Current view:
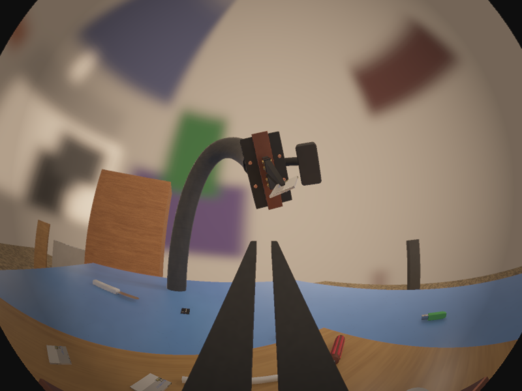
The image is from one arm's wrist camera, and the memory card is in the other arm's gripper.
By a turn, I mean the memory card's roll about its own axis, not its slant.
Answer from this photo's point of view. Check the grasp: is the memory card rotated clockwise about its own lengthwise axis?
No
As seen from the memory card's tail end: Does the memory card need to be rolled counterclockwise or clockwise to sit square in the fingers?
Counterclockwise
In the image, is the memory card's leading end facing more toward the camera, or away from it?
Toward
